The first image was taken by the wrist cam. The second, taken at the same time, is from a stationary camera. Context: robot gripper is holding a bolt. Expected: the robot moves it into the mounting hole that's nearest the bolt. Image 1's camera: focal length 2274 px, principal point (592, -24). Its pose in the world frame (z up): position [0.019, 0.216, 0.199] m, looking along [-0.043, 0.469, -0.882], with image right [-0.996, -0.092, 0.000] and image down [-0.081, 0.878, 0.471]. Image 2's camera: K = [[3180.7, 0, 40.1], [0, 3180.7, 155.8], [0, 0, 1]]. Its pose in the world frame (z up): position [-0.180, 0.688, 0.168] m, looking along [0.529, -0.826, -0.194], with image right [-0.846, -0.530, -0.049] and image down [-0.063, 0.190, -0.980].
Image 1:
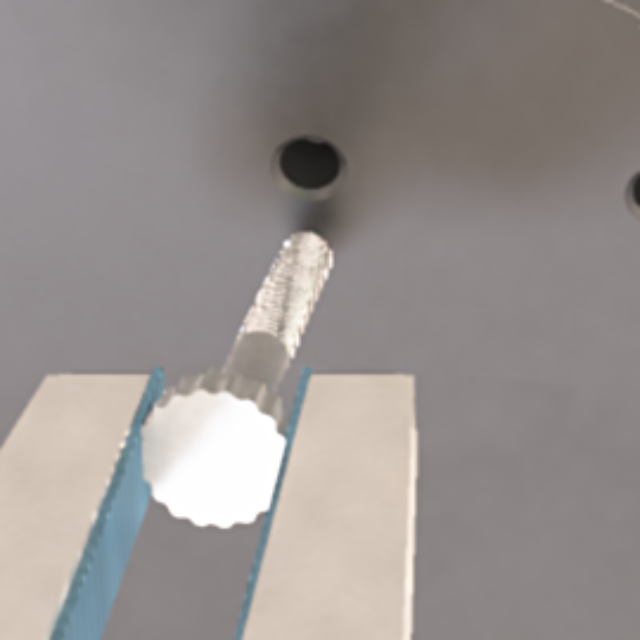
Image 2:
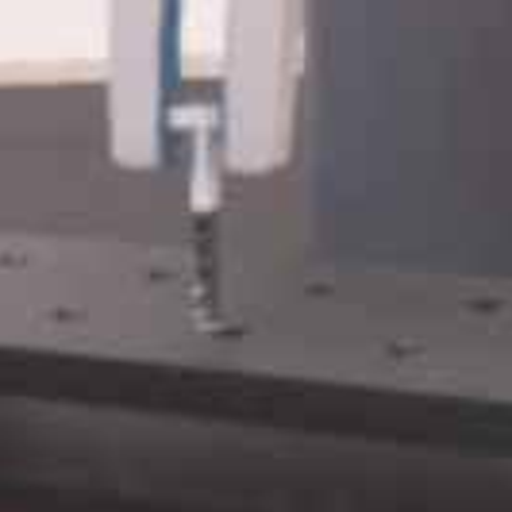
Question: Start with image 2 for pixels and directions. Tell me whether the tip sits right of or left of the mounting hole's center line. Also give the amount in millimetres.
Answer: left, 3 mm
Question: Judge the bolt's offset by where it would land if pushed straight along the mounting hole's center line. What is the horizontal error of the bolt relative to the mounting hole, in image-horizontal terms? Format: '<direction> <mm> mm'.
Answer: left 3 mm
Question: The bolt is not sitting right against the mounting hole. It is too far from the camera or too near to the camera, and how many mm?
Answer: Too near to the camera, by 6 mm.
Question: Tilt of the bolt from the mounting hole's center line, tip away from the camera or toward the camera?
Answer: toward
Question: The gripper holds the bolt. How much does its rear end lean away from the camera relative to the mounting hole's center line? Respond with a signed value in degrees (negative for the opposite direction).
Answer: 11.4
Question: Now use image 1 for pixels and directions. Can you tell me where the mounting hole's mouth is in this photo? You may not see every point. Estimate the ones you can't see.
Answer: (309, 168)
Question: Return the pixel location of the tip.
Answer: (307, 255)
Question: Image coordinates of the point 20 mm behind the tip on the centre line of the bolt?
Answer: (249, 380)
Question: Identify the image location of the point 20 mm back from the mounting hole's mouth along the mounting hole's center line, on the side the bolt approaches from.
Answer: (276, 331)
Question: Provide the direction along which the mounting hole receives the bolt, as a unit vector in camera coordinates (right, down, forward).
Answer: [0.00, -0.47, 0.88]
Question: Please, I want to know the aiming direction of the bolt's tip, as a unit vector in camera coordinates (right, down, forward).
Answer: [0.07, -0.30, 0.95]
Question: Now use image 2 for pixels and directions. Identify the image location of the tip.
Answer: (210, 327)
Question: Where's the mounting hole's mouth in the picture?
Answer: (230, 331)
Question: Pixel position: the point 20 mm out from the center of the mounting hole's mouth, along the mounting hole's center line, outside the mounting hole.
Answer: (225, 192)
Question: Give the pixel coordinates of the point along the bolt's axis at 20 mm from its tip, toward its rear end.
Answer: (205, 182)
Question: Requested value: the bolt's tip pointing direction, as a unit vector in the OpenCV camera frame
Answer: [0.03, 1.00, 0.00]
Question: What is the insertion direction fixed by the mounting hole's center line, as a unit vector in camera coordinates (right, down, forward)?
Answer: [0.05, 0.98, 0.19]
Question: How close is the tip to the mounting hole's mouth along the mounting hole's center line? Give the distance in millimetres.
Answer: 2 mm
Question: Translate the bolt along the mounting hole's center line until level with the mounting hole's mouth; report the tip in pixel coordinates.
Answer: (210, 342)
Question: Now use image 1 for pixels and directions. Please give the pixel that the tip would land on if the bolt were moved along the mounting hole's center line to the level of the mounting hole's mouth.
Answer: (310, 239)
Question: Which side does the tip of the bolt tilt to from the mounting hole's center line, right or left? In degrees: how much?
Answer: right, 6.5 degrees
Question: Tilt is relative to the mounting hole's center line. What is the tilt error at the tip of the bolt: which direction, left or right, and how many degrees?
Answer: Right, 6.5°
